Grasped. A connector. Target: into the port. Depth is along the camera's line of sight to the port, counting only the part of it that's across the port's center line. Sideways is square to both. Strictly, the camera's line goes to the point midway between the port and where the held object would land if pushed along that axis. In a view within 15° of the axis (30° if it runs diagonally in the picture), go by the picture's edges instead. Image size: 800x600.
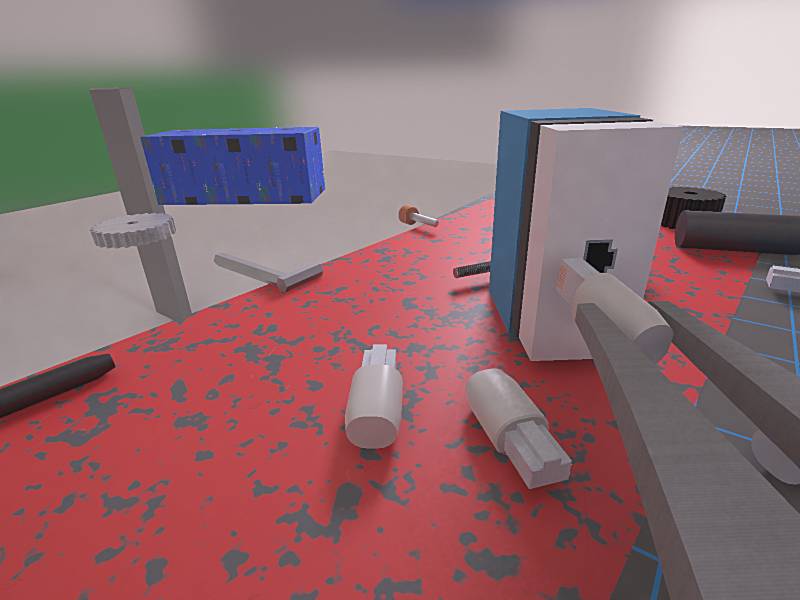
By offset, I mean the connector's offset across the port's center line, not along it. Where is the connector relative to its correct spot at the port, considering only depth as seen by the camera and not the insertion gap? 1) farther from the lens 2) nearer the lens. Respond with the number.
2
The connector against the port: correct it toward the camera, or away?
away
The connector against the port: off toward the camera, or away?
toward the camera
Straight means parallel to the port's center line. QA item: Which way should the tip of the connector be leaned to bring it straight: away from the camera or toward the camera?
The tip should be leaned 13.0° away from the camera.
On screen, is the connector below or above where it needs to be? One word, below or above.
below
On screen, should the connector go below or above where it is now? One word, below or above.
above
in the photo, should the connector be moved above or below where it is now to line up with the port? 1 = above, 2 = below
1
